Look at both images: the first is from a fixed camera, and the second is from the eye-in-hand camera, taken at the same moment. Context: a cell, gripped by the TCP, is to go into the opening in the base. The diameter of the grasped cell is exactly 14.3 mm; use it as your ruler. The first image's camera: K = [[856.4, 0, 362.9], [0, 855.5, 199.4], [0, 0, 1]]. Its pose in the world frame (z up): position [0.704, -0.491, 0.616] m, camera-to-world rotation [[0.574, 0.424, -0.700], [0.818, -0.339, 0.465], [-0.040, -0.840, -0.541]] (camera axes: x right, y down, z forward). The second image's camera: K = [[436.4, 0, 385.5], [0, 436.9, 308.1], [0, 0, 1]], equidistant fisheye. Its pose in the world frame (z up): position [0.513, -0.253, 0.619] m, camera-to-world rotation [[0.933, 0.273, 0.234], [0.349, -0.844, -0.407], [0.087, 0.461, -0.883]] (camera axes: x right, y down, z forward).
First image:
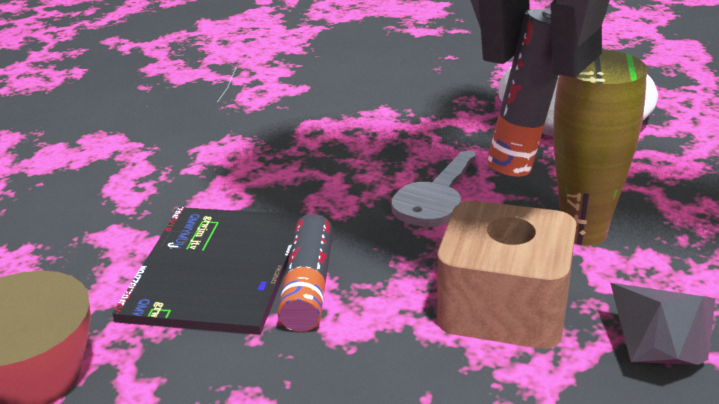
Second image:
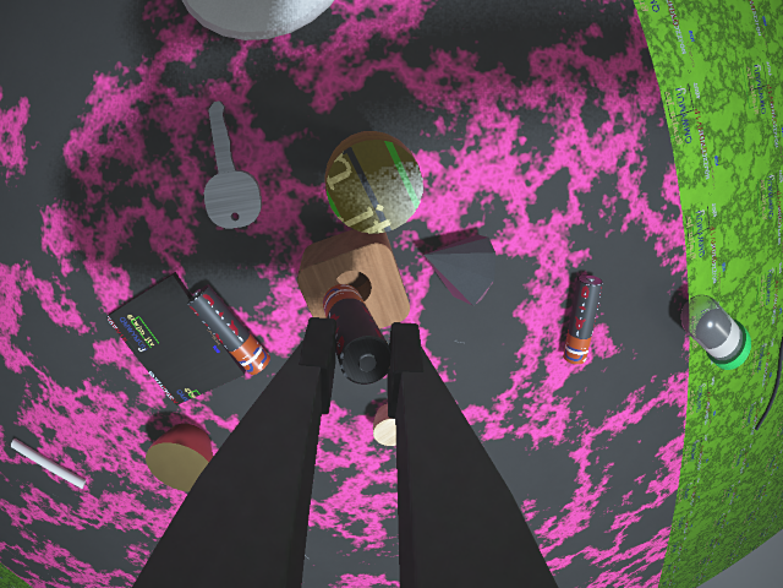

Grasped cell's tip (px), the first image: (508, 166)
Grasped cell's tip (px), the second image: (342, 302)
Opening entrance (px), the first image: (511, 230)
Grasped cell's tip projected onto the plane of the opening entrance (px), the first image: (505, 220)
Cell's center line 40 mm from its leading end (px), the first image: (541, 48)
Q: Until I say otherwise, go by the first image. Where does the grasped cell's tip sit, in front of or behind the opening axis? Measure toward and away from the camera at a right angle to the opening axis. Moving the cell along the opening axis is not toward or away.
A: Behind
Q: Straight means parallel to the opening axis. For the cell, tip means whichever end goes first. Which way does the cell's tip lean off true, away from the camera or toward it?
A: Toward
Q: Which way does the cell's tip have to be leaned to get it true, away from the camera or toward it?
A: Away
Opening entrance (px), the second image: (352, 288)
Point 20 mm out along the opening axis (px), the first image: (514, 178)
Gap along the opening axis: 21.2 mm
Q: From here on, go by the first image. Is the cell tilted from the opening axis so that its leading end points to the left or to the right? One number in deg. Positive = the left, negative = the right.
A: 11
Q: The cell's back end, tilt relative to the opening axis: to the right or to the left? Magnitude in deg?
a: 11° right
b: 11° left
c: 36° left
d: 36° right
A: a
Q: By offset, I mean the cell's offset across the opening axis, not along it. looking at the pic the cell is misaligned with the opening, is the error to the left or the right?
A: to the left
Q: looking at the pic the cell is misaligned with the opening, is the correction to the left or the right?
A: to the right
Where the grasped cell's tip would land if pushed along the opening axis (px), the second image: (342, 279)
